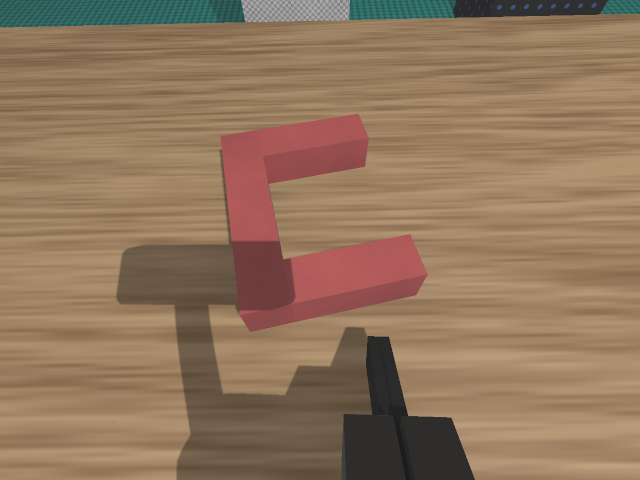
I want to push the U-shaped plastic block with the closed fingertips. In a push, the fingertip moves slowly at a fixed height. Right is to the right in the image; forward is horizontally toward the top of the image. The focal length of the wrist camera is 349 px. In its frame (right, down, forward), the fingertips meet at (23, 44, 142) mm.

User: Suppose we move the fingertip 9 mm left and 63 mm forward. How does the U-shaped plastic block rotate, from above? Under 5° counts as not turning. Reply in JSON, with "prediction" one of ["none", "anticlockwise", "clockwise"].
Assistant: {"prediction": "anticlockwise"}

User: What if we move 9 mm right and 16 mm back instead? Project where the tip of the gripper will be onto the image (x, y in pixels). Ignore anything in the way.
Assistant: (403, 390)

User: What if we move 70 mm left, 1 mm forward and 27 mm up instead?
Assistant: (184, 326)

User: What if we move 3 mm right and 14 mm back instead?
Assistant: (388, 385)

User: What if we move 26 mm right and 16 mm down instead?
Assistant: (430, 357)

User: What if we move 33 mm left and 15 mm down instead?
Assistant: (299, 358)

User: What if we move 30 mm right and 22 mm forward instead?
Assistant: (442, 299)
